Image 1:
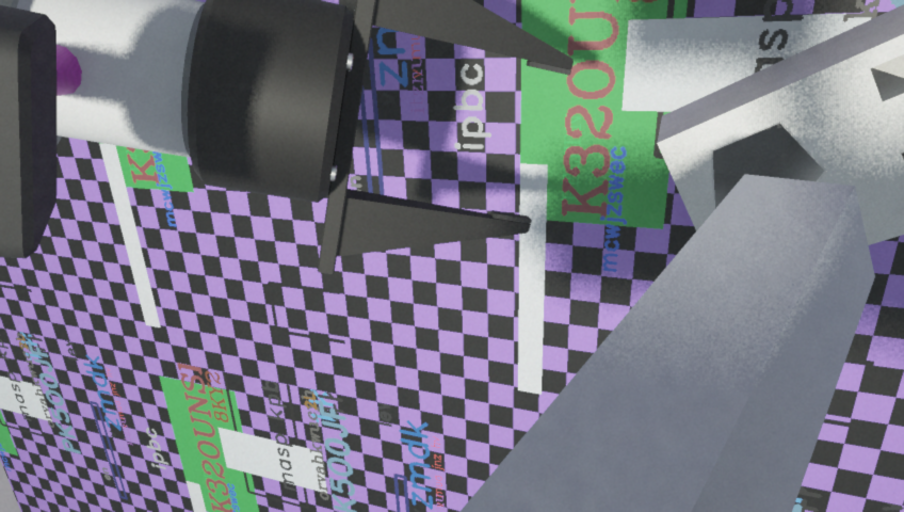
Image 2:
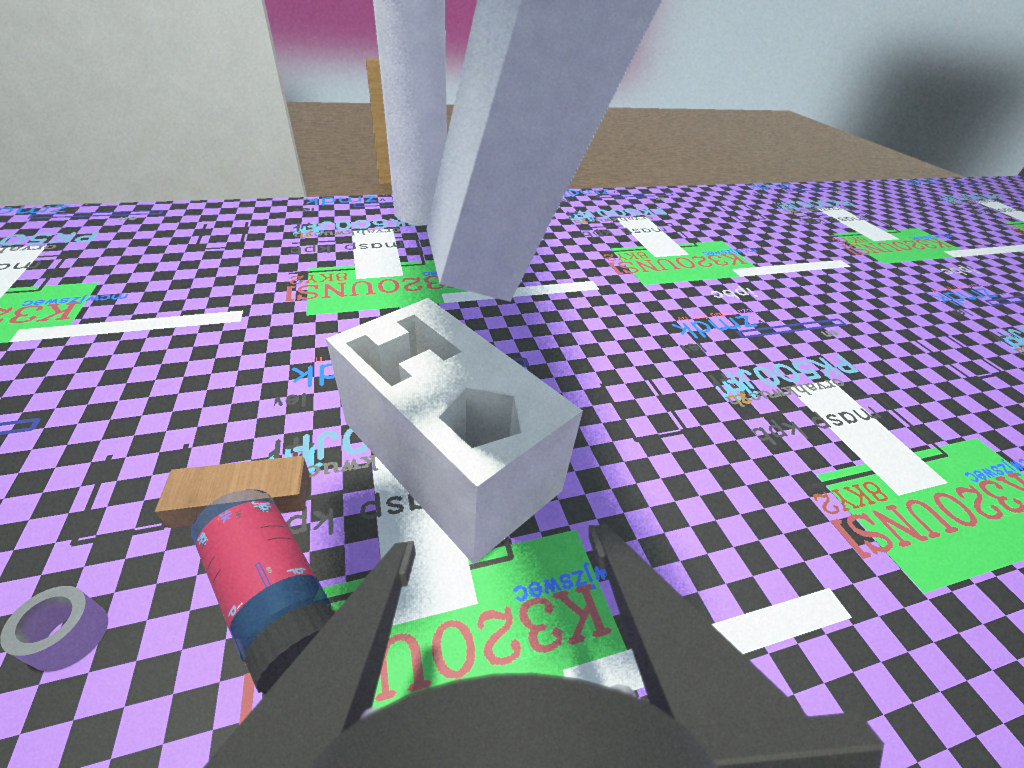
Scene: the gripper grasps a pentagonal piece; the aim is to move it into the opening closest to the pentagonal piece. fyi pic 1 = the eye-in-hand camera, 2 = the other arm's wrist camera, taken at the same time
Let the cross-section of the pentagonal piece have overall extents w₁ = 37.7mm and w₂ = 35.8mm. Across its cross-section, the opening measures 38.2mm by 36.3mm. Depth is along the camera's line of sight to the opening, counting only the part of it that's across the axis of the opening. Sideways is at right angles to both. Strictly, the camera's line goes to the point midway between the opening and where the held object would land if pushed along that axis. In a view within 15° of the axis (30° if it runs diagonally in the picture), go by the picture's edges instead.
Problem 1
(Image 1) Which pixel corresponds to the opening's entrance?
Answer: [762, 177]
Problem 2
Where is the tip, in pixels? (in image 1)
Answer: [790, 237]
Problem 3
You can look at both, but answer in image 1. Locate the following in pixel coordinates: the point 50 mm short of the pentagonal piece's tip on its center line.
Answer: [725, 346]
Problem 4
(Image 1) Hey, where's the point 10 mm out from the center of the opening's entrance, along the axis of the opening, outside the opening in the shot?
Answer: [765, 184]
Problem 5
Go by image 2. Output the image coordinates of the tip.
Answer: [478, 259]
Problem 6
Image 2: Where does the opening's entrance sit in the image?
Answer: [482, 414]
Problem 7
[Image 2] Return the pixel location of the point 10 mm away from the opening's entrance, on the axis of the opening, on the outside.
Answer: [483, 398]
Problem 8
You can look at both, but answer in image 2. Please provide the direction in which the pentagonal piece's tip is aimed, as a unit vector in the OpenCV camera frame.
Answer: [-0.31, 0.48, 0.82]
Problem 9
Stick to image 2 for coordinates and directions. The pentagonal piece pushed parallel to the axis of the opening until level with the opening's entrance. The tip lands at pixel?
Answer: [473, 420]
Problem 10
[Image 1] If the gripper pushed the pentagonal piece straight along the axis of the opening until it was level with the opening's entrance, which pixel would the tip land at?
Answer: [756, 164]
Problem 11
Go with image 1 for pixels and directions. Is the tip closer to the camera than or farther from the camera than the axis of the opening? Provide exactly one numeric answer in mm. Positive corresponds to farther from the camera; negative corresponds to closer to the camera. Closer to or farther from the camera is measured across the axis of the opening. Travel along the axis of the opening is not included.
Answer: -5.5
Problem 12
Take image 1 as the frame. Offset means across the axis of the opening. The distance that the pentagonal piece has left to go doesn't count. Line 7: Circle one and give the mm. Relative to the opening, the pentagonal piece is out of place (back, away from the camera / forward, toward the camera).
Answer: Forward, toward the camera, 5.5 mm
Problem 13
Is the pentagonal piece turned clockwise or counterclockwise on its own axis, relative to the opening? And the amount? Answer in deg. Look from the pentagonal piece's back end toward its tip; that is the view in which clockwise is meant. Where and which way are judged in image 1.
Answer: clockwise, 25 degrees
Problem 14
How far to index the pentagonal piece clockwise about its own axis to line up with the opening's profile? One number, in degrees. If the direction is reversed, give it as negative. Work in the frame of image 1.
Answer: -25
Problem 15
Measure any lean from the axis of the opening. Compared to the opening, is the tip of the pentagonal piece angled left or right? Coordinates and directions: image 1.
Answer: Right.
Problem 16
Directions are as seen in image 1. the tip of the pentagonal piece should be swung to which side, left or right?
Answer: left
